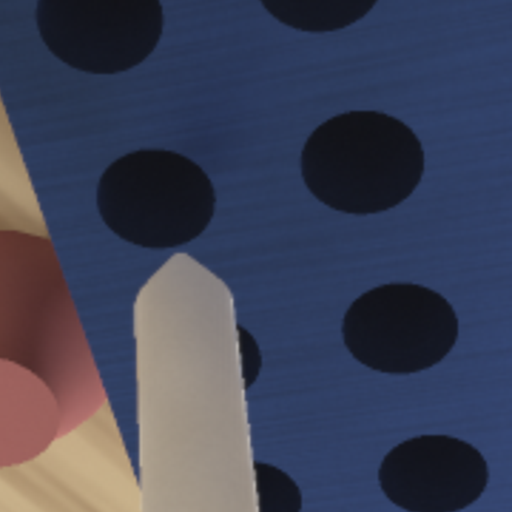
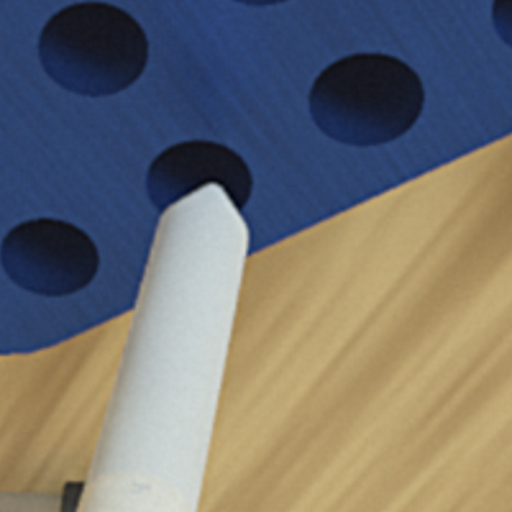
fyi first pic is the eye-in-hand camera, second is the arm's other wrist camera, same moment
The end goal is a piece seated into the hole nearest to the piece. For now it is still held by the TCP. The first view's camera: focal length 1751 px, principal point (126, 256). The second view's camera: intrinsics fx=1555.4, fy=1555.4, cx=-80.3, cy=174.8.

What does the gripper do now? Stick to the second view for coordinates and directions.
Tilt the piece's tail end 6° to the right and 4° further from the camera, pivoting on its leading end. Shift the piece 0.2 cm to the left and 0.4 cm further from the camera. Then push it straight in.
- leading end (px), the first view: (180, 263)
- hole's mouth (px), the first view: (155, 199)
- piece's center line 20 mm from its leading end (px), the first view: (189, 381)
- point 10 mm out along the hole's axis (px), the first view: (147, 257)
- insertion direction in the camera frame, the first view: [0.09, -0.58, 0.81]
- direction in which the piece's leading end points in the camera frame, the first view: [-0.01, -0.52, 0.86]
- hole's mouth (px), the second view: (198, 183)
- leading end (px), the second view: (212, 193)
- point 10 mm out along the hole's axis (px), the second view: (196, 237)
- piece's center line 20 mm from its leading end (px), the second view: (187, 300)
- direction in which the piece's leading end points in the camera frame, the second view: [0.28, -0.51, 0.81]
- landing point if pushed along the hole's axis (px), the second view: (213, 157)
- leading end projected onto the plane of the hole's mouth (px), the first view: (185, 222)
